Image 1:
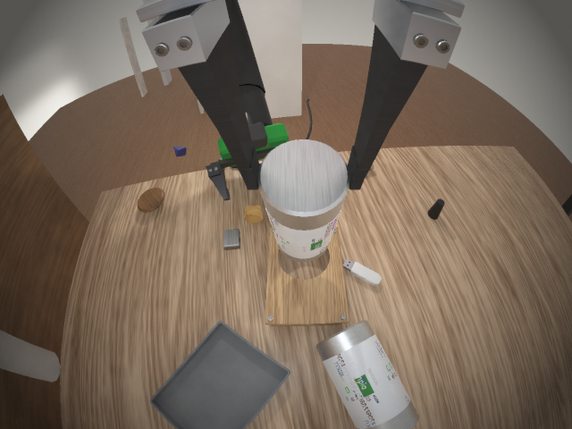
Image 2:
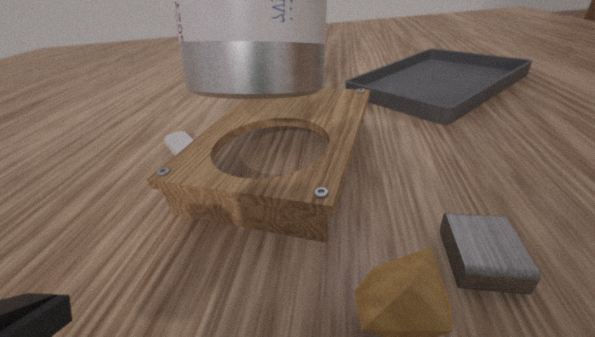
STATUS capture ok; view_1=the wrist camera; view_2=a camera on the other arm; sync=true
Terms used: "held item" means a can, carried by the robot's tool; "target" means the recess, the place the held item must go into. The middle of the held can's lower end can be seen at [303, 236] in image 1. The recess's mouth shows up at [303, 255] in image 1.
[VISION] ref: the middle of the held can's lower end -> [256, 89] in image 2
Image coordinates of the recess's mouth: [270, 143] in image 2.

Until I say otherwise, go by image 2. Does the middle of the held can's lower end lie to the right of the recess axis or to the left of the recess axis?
Left
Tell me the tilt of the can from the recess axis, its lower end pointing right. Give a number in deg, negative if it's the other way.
-8
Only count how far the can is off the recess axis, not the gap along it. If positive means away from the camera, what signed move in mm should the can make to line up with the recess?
+6.9 mm
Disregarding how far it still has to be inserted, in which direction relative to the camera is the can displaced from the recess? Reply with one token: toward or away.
toward
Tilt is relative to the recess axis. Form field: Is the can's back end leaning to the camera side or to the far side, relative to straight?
The back end leans 11° to the far side.
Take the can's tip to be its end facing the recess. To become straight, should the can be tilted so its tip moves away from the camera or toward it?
It should be tilted so its tip moves away from the camera.
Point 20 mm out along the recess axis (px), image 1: [304, 247]
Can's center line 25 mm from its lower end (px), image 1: [303, 228]
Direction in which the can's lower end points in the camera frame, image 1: [0.07, 0.42, 0.90]
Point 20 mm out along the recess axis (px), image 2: [263, 107]
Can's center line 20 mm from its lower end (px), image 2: [254, 39]
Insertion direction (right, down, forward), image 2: [0.10, 0.82, 0.56]
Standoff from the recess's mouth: 31.0 mm
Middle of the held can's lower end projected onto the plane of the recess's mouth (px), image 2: [267, 150]
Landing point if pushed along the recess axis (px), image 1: [302, 250]
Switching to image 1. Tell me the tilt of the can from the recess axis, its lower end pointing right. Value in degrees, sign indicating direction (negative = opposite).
1
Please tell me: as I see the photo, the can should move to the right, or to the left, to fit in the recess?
To the right
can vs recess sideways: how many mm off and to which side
2.3 mm, left
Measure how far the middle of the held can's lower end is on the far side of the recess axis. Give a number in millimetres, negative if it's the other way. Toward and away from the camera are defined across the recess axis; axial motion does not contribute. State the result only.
6.8
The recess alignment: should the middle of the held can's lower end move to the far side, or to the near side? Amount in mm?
6.8 mm to the near side
